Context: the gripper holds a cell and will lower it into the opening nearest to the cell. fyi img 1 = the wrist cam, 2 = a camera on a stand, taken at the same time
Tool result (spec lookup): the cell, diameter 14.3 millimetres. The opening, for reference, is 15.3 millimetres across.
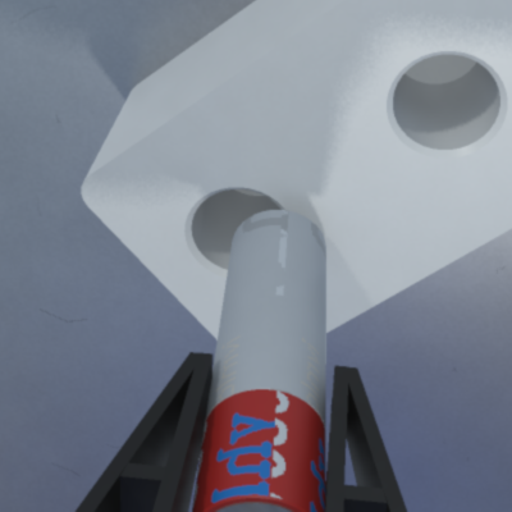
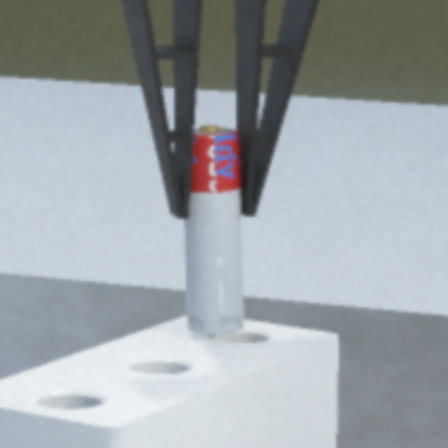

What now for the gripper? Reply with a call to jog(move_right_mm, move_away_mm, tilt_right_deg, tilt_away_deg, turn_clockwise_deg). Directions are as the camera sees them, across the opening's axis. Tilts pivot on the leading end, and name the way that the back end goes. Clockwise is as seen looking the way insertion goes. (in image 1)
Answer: jog(-6.2, 0.5, -3, -1, 0)
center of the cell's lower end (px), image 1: (279, 247)
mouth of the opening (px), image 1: (239, 234)
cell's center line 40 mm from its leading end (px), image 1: (262, 466)
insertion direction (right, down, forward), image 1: [0.06, -0.40, 0.91]
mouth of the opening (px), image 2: (239, 335)
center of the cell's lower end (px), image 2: (216, 328)
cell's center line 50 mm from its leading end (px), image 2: (209, 130)
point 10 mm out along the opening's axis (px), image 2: (240, 296)
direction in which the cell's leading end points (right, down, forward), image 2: [0.04, 1.00, 0.05]
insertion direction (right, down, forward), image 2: [-0.01, 1.00, 0.06]
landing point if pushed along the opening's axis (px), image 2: (215, 336)
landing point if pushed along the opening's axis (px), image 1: (280, 239)
